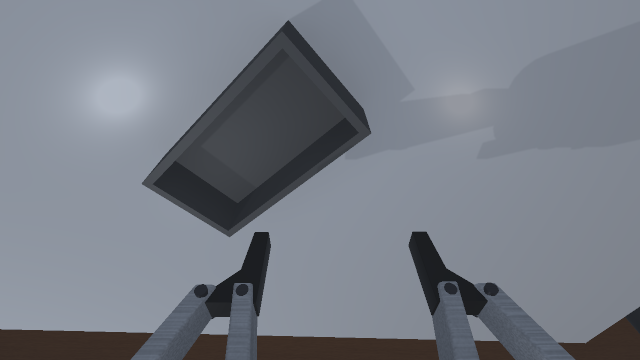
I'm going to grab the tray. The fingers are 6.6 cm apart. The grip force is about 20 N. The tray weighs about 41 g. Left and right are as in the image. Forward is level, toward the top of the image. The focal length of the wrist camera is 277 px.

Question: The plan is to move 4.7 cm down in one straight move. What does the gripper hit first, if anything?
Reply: The tray

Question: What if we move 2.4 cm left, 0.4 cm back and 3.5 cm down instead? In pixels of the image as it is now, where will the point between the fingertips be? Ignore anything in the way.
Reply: (294, 197)

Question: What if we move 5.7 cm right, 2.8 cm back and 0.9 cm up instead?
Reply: (452, 289)
